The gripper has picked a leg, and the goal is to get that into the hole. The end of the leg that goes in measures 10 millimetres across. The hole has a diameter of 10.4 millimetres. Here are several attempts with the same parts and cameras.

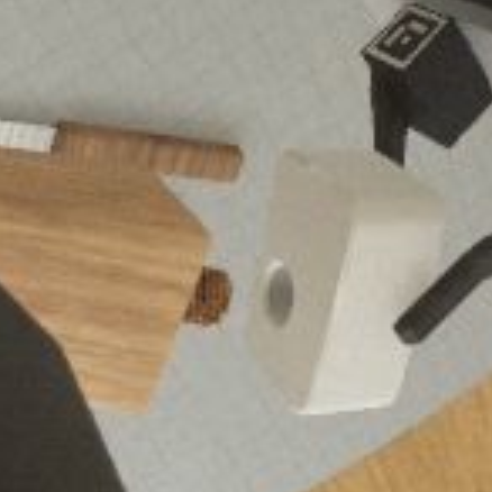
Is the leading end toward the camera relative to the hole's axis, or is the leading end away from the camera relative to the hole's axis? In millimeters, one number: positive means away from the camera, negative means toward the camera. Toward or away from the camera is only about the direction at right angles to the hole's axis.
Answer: -12.0
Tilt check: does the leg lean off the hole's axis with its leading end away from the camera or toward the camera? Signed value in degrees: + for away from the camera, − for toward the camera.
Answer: +4
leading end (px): (217, 298)

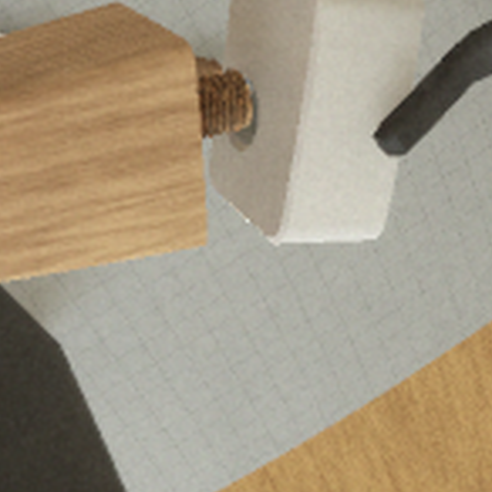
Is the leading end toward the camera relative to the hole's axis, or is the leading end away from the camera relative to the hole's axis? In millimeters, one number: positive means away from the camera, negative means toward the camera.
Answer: -4.1
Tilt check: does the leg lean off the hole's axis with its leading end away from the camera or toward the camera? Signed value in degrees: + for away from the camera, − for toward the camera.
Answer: -3
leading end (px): (240, 98)

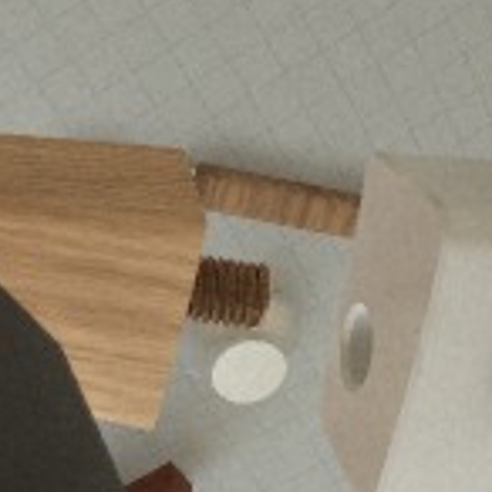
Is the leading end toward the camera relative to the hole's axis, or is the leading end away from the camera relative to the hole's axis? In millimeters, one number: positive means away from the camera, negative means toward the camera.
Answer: +10.8
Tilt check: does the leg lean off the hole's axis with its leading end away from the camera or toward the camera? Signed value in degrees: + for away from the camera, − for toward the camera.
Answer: -1
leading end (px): (262, 297)

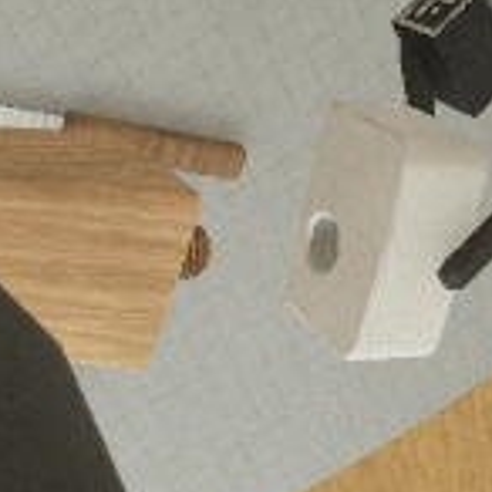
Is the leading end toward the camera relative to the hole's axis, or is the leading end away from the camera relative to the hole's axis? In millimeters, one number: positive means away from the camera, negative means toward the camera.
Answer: +0.2
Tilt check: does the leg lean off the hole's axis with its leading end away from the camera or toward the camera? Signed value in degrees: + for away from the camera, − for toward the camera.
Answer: +9
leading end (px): (195, 252)

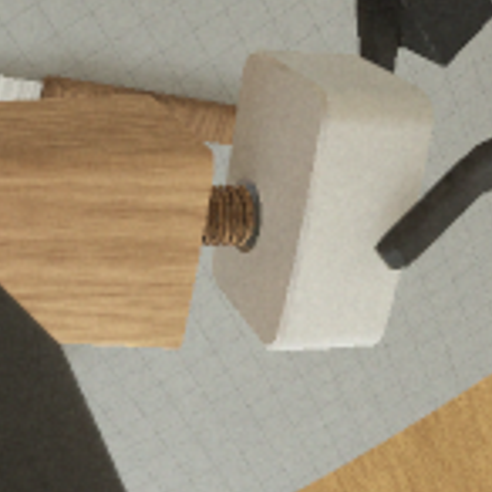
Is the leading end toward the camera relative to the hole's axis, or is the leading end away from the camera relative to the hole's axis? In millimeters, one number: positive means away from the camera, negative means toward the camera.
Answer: 0.0
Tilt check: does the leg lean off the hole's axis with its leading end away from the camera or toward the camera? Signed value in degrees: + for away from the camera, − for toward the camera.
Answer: 0
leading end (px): (242, 215)

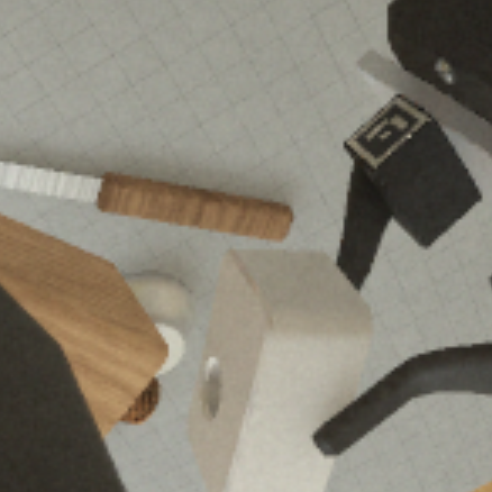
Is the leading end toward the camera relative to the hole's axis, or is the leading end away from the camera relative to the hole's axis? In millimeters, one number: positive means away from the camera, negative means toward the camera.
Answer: -5.2
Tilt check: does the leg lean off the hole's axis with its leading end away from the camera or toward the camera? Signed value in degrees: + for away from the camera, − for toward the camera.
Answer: +24
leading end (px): (143, 400)

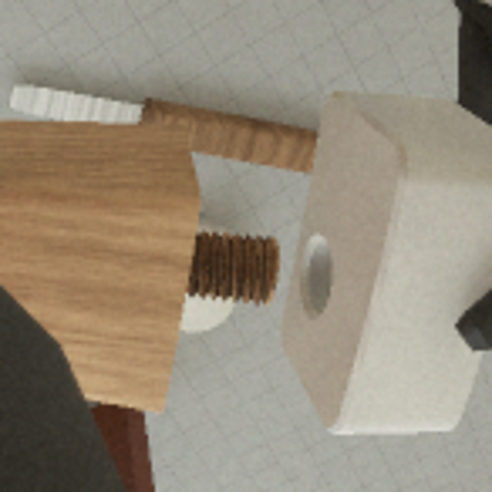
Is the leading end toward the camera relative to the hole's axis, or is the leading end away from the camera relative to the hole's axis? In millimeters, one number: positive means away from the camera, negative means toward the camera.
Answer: -1.9
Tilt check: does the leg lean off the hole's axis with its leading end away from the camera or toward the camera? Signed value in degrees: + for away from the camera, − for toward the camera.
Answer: -8
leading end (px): (272, 271)

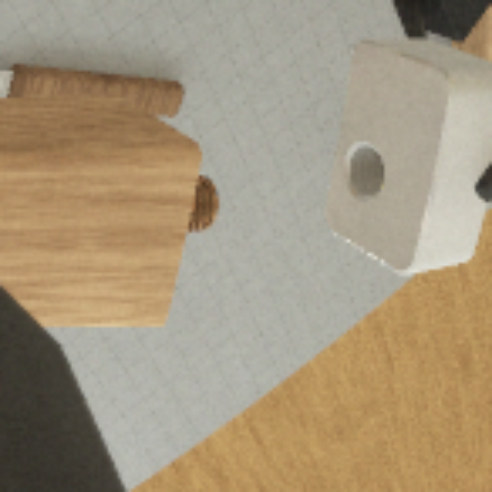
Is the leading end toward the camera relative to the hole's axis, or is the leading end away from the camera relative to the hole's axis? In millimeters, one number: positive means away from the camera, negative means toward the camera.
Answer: -4.4
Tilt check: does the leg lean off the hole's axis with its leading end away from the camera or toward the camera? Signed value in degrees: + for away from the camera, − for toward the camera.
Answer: -1
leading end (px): (204, 203)
